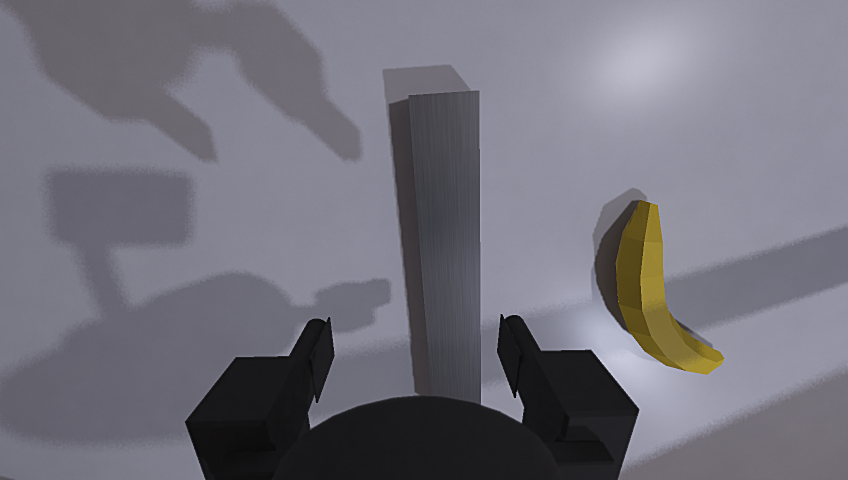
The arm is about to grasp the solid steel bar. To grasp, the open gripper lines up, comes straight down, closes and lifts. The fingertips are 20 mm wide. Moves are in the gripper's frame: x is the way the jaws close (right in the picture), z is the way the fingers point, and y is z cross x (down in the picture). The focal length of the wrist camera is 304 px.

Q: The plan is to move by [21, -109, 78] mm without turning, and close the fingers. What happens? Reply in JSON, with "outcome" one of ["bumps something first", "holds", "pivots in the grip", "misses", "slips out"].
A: {"outcome": "pivots in the grip"}

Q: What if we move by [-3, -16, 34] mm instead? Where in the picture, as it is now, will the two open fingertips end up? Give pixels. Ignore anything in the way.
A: [340, 268] and [479, 267]

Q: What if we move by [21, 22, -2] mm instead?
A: [382, 380] and [541, 376]

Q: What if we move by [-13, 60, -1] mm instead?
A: [317, 440] and [462, 436]
